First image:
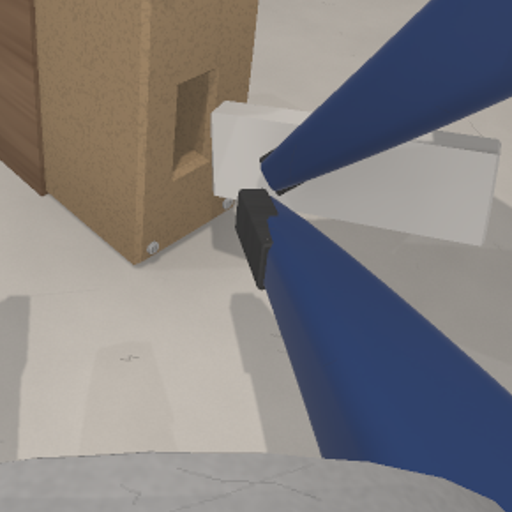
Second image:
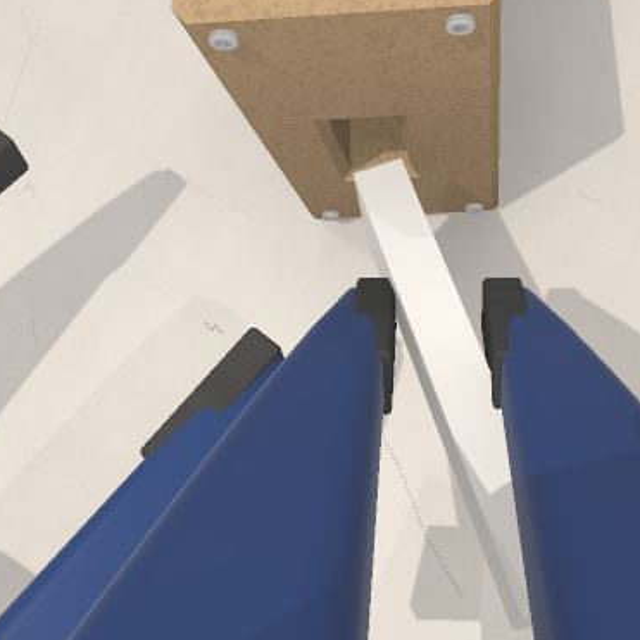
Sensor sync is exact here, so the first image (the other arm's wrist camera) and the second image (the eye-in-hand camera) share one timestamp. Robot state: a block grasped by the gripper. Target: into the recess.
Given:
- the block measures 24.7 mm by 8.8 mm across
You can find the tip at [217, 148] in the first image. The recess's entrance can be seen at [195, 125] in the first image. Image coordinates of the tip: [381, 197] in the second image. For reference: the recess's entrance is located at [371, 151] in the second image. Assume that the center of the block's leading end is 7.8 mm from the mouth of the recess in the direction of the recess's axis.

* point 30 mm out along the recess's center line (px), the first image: [278, 176]
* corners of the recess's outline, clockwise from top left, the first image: [182, 88], [214, 74], [206, 158], [176, 174]
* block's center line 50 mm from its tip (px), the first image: [398, 178]
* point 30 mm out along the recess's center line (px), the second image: [373, 313]
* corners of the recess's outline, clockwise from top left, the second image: [325, 124], [396, 119], [411, 174], [350, 178]
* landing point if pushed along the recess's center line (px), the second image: [380, 158]
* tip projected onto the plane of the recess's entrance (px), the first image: [197, 135]
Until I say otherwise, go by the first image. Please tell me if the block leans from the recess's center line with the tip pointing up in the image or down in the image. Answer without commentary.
down
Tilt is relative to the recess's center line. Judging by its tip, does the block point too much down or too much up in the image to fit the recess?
down
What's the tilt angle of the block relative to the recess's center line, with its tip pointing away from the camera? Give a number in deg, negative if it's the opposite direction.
-8
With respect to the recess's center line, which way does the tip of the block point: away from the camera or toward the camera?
toward
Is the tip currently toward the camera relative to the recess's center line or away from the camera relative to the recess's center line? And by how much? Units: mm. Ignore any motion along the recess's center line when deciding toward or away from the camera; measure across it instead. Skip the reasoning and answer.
away, 3 mm
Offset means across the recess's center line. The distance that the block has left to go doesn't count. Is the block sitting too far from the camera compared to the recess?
Yes
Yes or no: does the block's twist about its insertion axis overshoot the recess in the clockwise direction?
Yes
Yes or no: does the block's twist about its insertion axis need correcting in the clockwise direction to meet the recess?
No
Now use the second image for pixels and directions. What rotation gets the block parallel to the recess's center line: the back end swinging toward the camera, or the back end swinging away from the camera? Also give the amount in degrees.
away, 13 degrees
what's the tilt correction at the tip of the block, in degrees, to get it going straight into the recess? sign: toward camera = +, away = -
+13°
